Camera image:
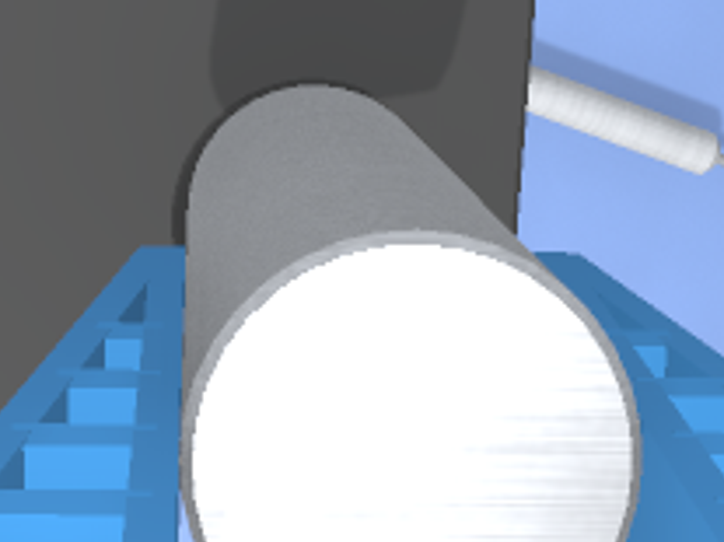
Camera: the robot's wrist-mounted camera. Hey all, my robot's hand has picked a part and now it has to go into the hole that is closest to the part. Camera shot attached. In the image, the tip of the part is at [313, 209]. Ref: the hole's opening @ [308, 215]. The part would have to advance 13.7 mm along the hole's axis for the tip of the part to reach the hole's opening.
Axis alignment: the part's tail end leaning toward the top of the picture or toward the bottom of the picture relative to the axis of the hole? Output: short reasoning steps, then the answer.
Tip at [313, 209]
50 mm back along its center line: [348, 298]
If it were straight, that would be at [436, 341]
The difference has a component of 44.3 px toward the top of the picture
At about 12.13 px/mm, that's 44.3 / 12.13 = 3.7 mm
Its tail end leans asin(3.7 / 50) = 4° that way, so its tip points toward the bottom of the picture
So: up
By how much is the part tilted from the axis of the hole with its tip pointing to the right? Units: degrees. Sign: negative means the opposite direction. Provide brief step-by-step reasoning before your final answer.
Tip at [313, 209]
50 mm back along its center line: [348, 298]
If it were straight, that would be at [436, 341]
The difference has a component of 87.0 px to the left
At about 12.15 px/mm, that's 87.0 / 12.15 = 7.2 mm
Its tail end leans asin(7.2 / 50) = 8° that way, so its tip points to the right
So: 8
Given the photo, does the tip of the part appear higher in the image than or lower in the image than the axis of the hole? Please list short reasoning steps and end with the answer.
Tip at [313, 209], hole at [308, 215]
Gap along the axis ≈ 13.7 mm
Pushed straight in, it lands at [288, 183]
Its miss has a component of 33.0 px toward the top of the picture
Scale that way ≈ 8.83 px/mm
Offset = 33.0 / 8.83 = 3.7 mm
So: higher
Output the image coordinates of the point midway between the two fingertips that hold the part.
[357, 299]
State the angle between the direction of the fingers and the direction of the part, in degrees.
13°
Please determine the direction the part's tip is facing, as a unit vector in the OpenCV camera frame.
[-0.03, -0.06, 1.00]
